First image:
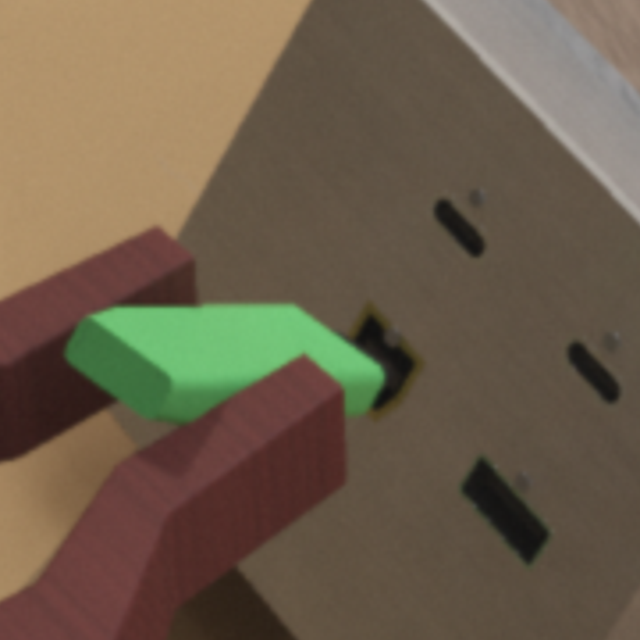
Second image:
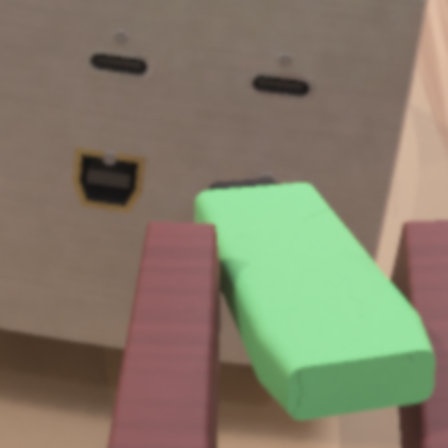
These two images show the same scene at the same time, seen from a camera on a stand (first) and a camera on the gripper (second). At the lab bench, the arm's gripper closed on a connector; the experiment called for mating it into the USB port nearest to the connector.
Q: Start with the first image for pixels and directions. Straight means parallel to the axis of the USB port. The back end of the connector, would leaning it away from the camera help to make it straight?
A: Yes

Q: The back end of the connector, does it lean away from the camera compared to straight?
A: No

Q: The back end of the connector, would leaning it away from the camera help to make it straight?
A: Yes

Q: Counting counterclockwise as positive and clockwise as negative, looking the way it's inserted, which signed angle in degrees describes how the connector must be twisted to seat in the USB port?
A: -8°

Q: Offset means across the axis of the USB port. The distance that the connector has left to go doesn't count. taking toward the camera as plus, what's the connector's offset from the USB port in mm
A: -4.1 mm

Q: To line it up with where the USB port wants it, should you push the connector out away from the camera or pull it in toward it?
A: Pull in

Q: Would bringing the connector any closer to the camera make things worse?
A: No

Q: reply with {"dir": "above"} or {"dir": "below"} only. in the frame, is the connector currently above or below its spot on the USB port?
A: {"dir": "above"}

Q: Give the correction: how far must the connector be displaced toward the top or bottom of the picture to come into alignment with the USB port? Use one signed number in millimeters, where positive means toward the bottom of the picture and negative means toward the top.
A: +2.7 mm

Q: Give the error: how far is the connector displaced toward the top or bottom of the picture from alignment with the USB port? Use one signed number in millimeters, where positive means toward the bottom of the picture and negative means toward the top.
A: -2.7 mm
